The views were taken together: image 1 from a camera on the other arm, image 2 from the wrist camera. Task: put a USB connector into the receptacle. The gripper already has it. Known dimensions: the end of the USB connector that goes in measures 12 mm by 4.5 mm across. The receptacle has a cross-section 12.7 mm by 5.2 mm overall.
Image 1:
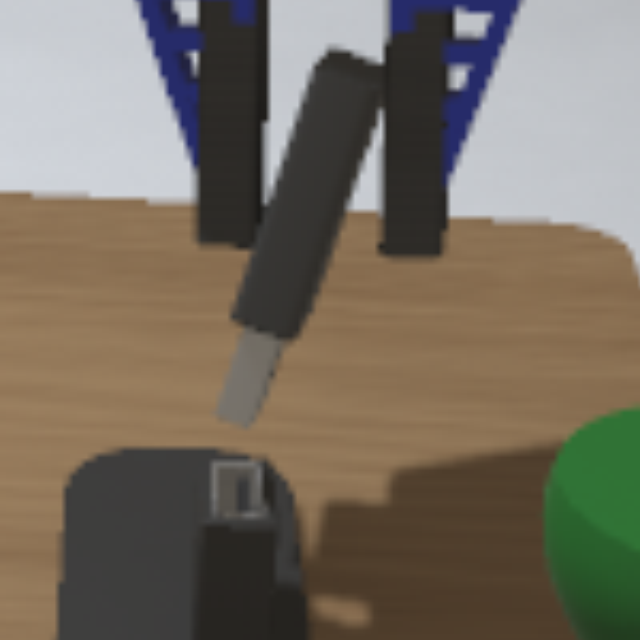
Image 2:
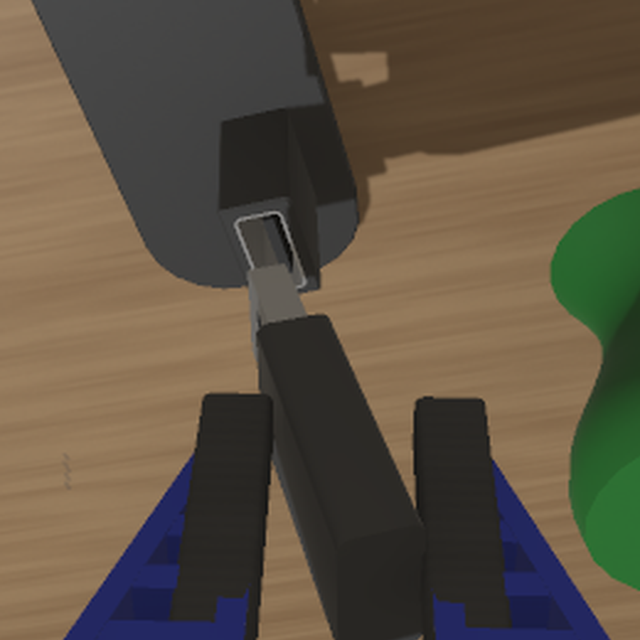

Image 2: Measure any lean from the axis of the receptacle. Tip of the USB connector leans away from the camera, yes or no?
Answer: Yes
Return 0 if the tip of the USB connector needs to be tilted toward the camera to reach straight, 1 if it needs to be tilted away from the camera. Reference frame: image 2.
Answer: 0
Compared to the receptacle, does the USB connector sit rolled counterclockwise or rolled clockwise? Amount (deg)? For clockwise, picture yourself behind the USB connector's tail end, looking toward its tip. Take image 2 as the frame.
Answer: 14° clockwise
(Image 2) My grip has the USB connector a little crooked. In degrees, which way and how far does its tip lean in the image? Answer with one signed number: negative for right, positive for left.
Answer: 13°
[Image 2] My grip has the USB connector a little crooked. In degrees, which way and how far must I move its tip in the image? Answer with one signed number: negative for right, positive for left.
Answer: -13°
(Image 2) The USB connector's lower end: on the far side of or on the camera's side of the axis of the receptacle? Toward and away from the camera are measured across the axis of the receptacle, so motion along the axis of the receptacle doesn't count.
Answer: Camera's side
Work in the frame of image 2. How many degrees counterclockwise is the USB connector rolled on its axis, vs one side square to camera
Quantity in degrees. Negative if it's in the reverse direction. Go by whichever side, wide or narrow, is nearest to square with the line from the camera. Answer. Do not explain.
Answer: -15
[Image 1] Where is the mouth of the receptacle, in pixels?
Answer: (237, 488)
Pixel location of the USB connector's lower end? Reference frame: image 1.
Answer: (240, 408)
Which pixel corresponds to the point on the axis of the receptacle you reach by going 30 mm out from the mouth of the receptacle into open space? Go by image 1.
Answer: (252, 258)
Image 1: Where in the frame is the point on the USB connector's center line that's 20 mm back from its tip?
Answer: (292, 253)
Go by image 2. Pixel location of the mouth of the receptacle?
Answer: (271, 253)
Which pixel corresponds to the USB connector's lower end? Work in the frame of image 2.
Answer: (268, 307)
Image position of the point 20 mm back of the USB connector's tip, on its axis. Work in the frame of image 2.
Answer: (313, 421)
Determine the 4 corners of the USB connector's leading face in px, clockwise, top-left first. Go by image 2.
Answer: (246, 268), (285, 262), (288, 343), (251, 350)
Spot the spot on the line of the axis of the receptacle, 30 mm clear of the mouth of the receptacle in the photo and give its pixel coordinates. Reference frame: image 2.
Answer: (275, 452)
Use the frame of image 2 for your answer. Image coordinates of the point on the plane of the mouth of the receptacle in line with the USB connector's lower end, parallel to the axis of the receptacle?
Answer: (267, 246)
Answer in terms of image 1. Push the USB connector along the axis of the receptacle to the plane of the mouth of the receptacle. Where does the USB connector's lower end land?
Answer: (235, 483)
